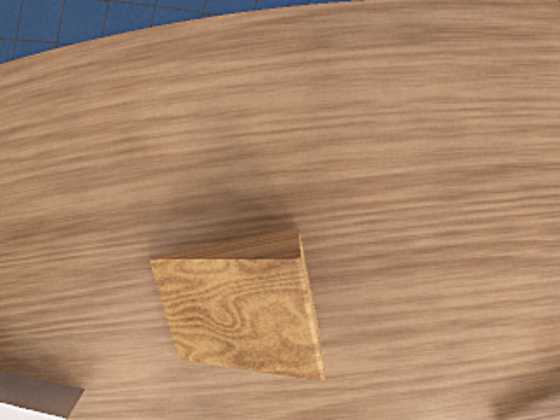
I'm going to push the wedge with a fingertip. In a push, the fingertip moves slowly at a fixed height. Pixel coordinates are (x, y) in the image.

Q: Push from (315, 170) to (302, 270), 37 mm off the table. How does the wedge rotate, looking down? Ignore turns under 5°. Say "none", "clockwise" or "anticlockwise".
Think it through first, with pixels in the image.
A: In the image, it goes mostly down.
The center of mass is at (255, 304). Projected to the push's height, it's at (253, 321).
The push's line passes right of the center of mass.
Pushing down, right of the center of mass, turns it clockwise.
Answer: clockwise
